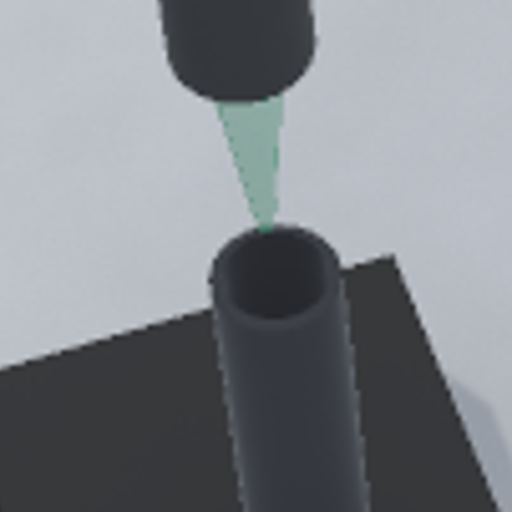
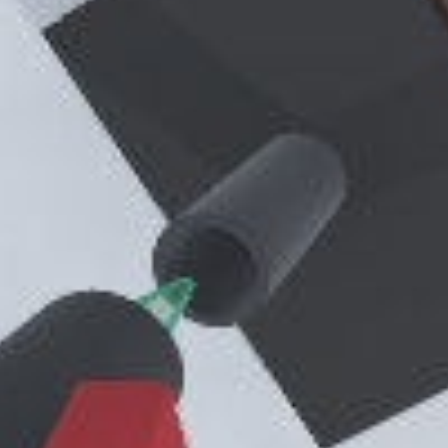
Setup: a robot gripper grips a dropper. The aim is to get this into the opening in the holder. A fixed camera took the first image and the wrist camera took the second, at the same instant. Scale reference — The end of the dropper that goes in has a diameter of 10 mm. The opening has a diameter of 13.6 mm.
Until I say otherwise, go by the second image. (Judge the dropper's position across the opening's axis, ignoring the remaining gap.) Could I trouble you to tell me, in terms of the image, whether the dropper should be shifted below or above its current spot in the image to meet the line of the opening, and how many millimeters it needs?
Below, 1.5 mm
